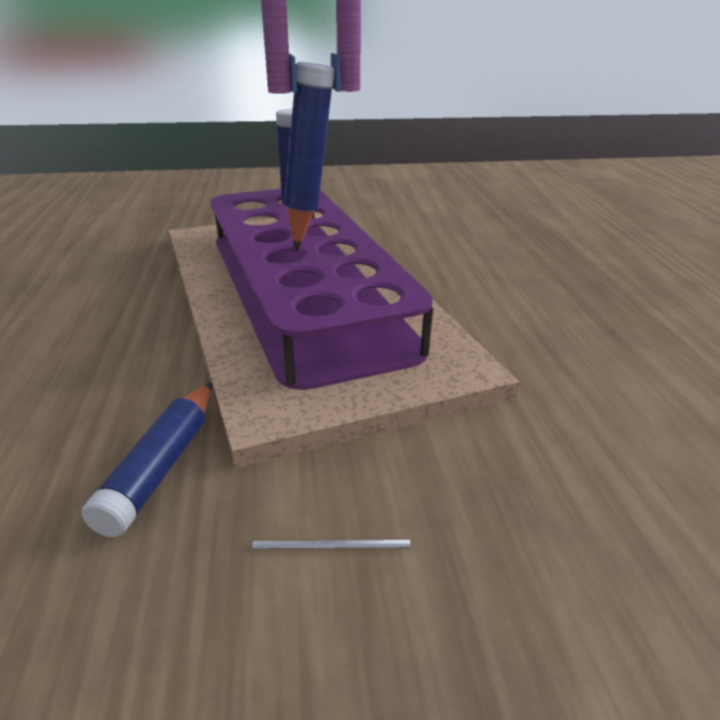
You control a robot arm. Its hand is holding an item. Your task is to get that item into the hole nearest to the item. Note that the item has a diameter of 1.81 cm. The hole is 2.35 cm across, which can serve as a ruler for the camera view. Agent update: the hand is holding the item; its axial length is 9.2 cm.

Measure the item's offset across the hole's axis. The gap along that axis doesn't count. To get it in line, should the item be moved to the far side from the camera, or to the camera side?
To the camera side, 7.3 mm.

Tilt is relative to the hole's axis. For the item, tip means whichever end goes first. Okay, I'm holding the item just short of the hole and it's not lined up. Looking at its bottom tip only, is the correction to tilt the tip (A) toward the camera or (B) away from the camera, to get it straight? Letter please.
B

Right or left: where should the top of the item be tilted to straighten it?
left

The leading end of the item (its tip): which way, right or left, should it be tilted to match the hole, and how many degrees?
Right, 9°

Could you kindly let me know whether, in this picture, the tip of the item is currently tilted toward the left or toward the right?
The tip is tilted toward the left.

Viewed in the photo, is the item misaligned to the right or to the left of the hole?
Left

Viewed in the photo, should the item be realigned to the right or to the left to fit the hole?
Right

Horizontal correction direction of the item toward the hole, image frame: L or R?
R
